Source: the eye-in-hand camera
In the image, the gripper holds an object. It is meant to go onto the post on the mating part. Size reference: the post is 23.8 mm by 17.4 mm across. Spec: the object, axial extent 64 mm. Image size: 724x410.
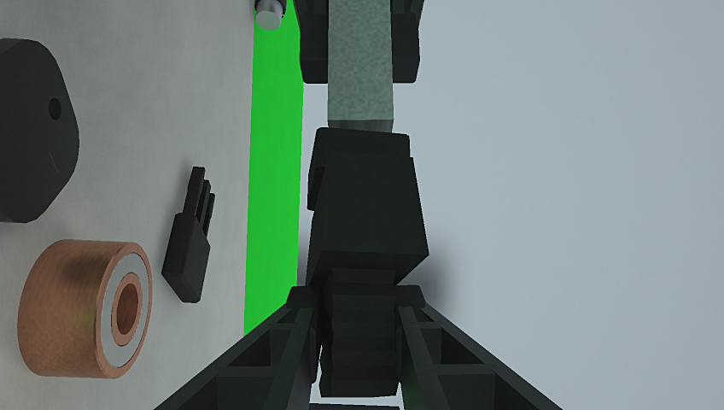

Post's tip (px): [360, 139]
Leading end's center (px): [355, 156]
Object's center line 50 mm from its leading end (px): [355, 336]
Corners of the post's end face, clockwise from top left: [327, 119], [393, 119], [388, 155], [331, 155]
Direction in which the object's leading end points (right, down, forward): [-0.01, -0.93, 0.37]
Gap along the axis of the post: 5 mm
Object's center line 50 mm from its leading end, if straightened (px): [356, 337]
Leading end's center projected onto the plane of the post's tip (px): [355, 142]

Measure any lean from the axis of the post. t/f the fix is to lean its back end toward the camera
false

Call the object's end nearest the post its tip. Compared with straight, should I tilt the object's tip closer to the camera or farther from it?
Closer to the camera.

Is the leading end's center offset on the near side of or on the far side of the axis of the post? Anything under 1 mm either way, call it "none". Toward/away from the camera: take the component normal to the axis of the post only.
Far side

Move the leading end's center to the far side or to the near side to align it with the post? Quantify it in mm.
Near side, 2 mm

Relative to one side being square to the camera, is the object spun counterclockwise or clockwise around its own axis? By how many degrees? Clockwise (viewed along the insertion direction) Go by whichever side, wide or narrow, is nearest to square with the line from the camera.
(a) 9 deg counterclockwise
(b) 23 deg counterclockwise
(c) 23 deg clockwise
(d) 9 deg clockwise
d

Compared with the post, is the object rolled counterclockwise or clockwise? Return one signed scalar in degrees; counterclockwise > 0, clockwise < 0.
-9

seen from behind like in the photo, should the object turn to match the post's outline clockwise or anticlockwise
anticlockwise

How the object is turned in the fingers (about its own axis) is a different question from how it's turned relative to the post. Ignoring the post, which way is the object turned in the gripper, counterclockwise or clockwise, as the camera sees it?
It's turned clockwise in the gripper.

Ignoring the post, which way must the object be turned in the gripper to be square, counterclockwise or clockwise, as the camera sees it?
It must be turned counterclockwise in the gripper.
